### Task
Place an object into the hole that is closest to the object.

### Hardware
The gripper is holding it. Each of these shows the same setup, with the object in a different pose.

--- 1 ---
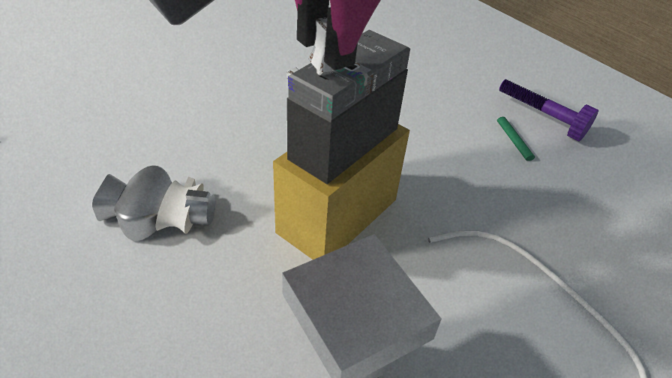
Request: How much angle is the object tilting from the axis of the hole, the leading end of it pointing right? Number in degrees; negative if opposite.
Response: -8

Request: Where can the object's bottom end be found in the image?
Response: x=318, y=73

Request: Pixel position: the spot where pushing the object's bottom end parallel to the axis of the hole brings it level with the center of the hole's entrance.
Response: x=318, y=76

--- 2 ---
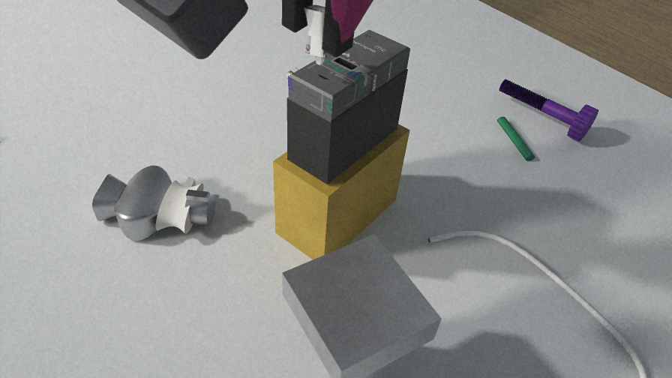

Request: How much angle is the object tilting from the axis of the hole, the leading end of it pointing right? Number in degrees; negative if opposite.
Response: 3

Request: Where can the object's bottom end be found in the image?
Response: x=318, y=64

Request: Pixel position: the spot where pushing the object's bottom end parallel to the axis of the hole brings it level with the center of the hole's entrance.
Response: x=318, y=80

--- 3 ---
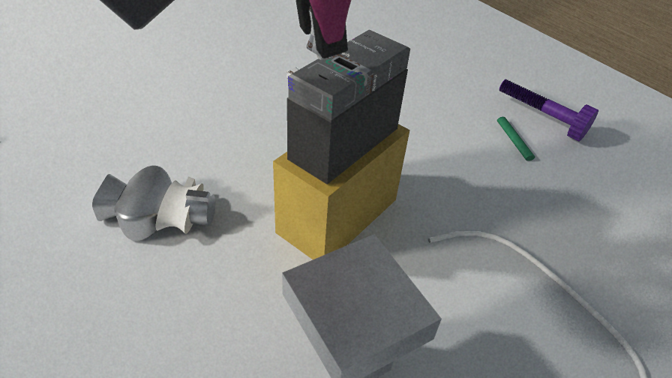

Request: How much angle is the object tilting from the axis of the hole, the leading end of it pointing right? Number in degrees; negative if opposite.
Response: -3

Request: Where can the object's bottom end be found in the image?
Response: x=319, y=58

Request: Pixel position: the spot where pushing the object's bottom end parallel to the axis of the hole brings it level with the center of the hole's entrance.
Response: x=318, y=74

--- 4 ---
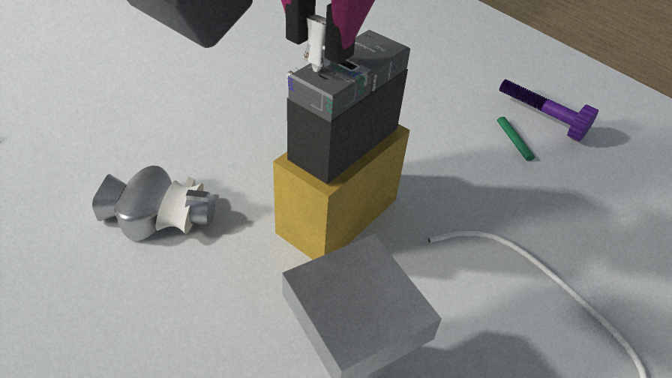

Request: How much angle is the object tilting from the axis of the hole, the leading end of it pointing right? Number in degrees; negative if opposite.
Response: -4

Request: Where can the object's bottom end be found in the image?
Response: x=315, y=71

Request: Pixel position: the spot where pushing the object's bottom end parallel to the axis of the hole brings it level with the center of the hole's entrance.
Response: x=315, y=72

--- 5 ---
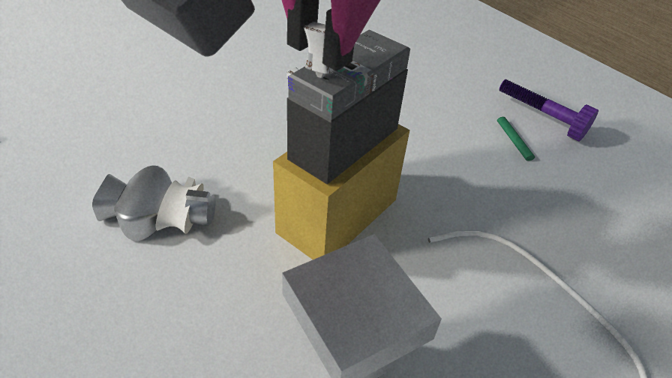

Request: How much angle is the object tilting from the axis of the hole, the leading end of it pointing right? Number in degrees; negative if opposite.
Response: 3

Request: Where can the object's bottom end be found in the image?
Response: x=319, y=77

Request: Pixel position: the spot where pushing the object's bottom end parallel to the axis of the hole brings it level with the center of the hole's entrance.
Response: x=319, y=79

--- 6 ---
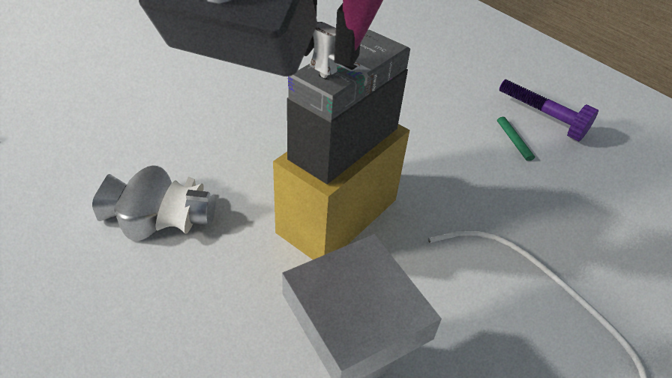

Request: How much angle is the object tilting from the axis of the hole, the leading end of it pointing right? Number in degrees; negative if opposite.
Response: 0

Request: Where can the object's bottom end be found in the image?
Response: x=322, y=77

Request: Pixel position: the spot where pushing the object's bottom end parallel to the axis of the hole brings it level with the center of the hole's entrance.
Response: x=322, y=77

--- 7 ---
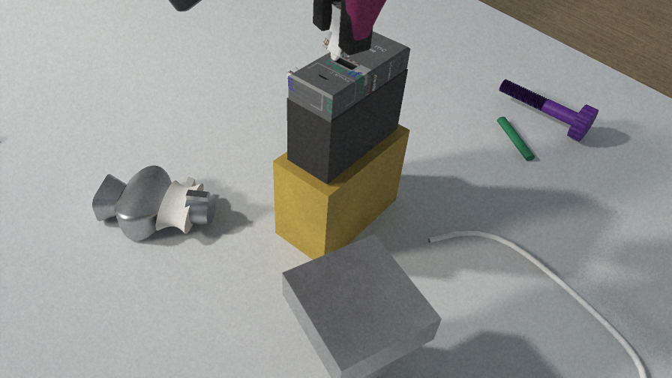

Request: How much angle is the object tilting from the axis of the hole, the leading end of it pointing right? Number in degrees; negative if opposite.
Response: -10

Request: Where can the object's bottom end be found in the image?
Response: x=333, y=59

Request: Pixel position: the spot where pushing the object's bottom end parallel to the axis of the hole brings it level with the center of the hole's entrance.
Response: x=331, y=79

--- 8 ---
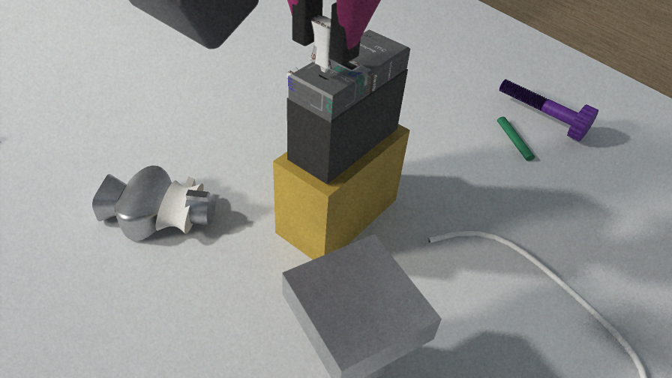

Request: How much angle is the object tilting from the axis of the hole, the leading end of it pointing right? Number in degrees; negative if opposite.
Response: 0

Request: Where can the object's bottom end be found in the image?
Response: x=323, y=71

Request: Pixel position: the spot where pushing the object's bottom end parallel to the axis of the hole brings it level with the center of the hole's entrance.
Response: x=323, y=77
